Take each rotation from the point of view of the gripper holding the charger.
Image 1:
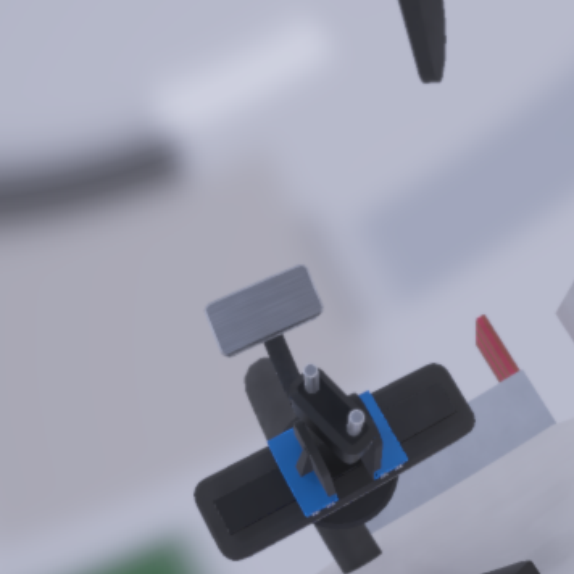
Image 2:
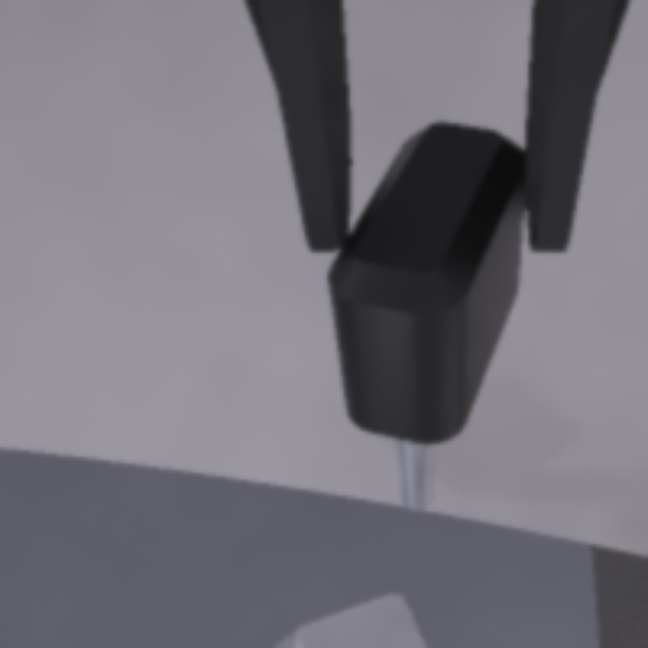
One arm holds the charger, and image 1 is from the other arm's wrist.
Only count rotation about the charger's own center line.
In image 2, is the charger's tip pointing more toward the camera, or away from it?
away
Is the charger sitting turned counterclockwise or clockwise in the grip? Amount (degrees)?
clockwise, 17°
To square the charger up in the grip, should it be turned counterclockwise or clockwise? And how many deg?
counterclockwise, 17°
